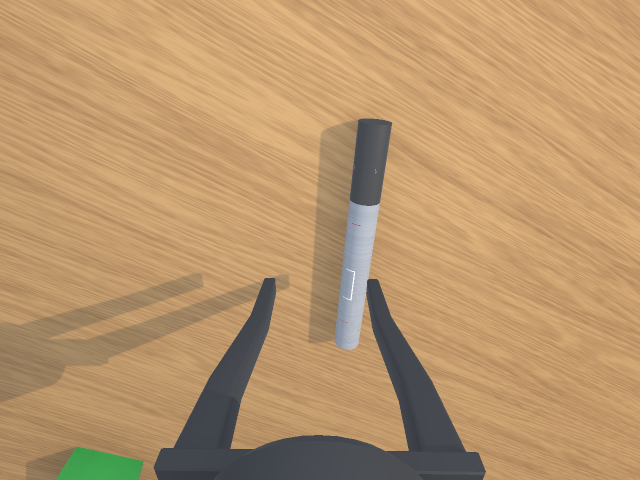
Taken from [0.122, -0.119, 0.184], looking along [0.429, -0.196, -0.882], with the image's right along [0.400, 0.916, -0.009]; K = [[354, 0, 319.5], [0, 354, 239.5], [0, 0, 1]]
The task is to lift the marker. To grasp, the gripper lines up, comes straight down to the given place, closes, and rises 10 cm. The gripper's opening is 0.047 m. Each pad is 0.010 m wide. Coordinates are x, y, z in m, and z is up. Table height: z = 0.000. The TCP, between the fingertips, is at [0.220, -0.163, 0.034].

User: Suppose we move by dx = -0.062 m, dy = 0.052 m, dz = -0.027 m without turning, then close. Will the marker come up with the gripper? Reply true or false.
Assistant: true
